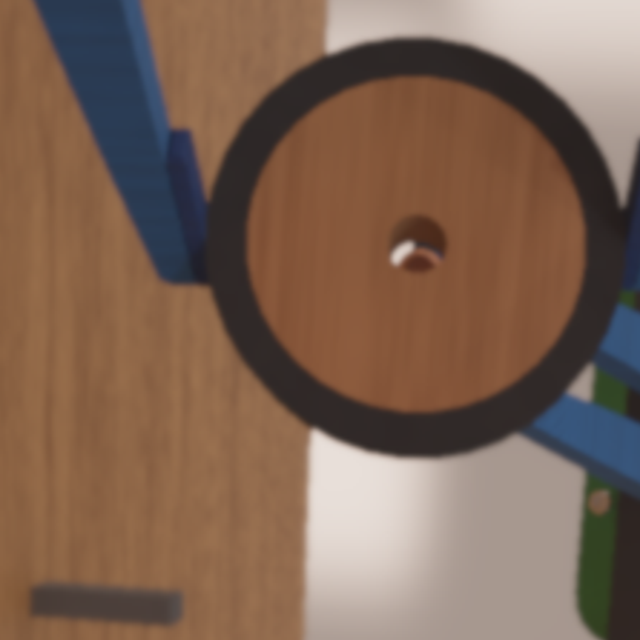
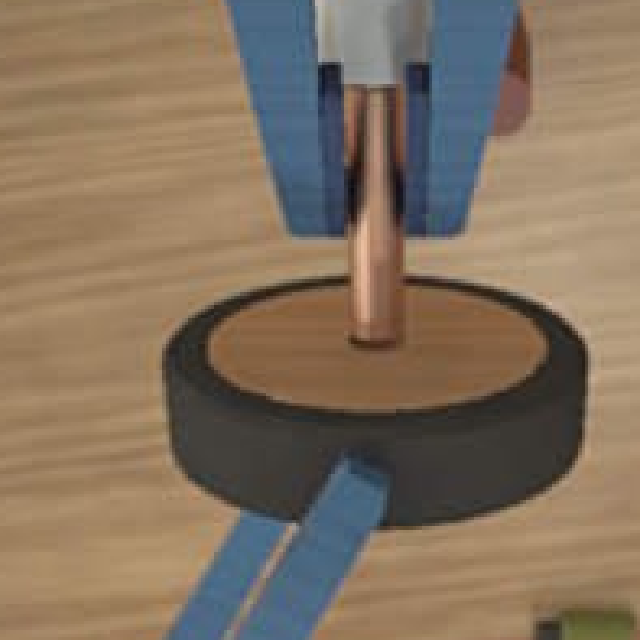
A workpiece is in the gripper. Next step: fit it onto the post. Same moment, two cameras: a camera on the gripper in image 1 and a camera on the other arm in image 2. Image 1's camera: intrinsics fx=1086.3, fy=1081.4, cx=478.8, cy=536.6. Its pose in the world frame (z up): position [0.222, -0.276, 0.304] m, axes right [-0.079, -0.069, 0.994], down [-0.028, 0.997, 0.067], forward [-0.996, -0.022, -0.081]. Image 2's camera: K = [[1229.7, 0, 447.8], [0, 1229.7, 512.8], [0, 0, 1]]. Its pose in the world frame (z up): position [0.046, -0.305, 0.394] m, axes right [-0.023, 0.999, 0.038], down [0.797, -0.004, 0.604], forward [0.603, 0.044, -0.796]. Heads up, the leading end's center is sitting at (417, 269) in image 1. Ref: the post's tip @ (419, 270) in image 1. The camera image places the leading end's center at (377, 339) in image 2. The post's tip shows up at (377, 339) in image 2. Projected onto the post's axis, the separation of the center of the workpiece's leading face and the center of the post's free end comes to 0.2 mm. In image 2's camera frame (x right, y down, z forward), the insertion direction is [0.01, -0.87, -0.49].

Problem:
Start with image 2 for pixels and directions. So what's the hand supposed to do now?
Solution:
It's lined up and straight, so guide it straight on.
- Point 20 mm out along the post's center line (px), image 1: (420, 212)
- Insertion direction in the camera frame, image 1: [-0.06, 0.02, 1.00]
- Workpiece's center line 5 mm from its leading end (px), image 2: (378, 386)
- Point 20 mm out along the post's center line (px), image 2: (380, 515)
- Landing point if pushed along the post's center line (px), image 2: (377, 338)
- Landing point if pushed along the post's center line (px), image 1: (417, 269)
